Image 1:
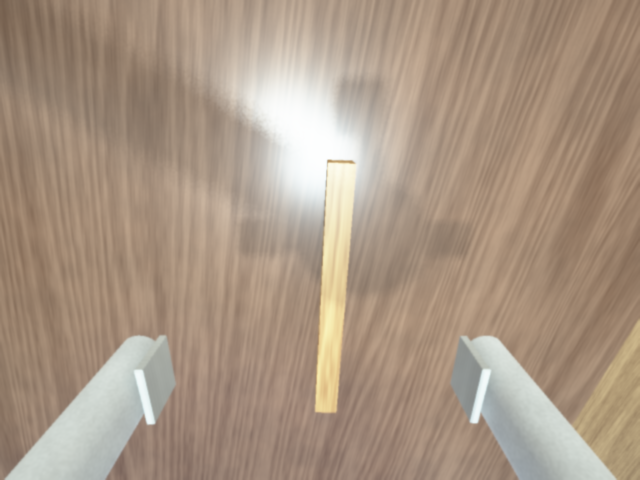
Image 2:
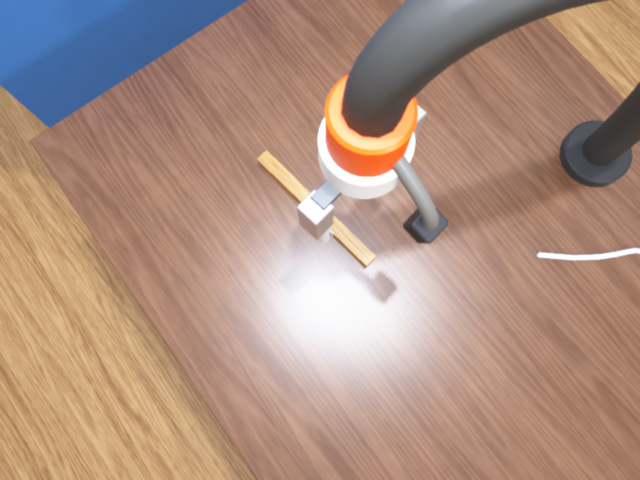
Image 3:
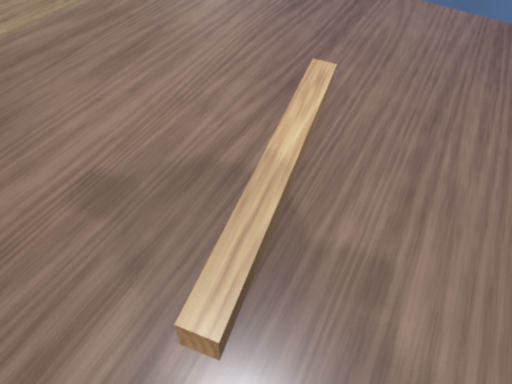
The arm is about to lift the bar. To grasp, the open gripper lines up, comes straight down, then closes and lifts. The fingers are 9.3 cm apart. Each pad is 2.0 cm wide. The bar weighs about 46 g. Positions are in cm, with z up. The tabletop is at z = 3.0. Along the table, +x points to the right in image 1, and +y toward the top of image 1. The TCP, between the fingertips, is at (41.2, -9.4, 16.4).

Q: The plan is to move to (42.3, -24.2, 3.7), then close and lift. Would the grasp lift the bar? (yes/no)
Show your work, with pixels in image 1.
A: Open fingertips: (274, 392) and (380, 392)
Their height above the table: 0.7 cm
Way in: clear.
The fingers overlap it by 1.4 cm from their tips.
Width at the pads: 1.7 cm
Once gripped, the pads press on it head-on.
Weight: about 46 g
Center of mass: (331, 299), 9.6 cm horizontally from the middle of where it's gripped
The pads can hold that.
Answer: yes

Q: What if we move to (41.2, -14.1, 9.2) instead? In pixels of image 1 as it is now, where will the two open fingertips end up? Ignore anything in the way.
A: (237, 336) and (392, 336)

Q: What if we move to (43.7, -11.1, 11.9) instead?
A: (269, 322) and (460, 322)

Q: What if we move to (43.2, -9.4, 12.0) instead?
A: (256, 291) and (457, 291)

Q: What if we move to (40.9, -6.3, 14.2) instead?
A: (175, 245) and (432, 246)

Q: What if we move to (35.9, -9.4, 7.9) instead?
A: (142, 256) and (303, 257)

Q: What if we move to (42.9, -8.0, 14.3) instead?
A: (235, 289) and (480, 289)

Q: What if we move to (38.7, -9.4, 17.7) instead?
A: (65, 392) and (387, 391)

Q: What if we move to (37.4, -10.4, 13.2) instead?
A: (118, 326) and (332, 326)
